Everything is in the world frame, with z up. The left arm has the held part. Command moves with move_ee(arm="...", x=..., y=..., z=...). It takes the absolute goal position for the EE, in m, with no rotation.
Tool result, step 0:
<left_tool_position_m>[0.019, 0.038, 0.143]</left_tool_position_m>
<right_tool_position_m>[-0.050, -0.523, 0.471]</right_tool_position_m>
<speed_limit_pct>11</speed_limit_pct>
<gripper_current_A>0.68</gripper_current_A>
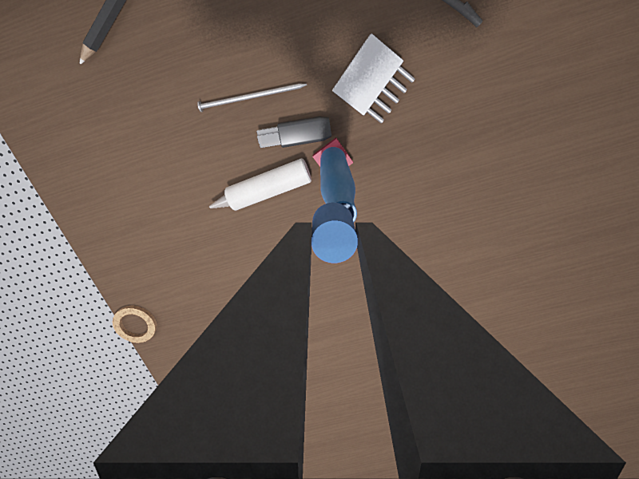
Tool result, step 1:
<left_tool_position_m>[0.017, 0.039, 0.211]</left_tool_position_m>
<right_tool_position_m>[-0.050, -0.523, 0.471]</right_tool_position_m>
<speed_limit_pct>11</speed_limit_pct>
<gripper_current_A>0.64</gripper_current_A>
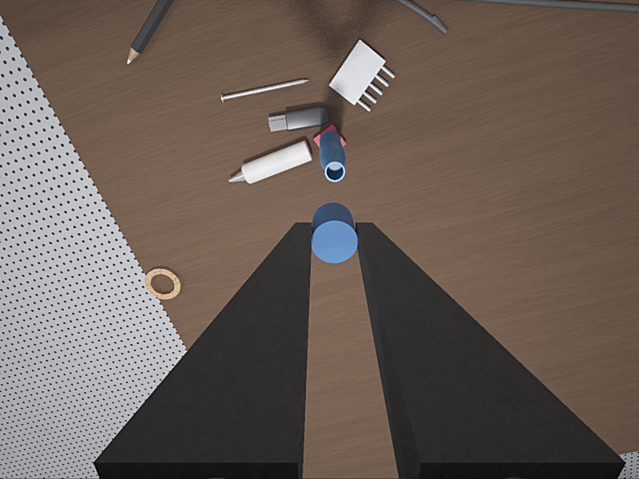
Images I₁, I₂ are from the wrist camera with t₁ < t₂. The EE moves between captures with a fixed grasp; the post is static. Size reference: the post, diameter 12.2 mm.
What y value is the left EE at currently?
0.039 m
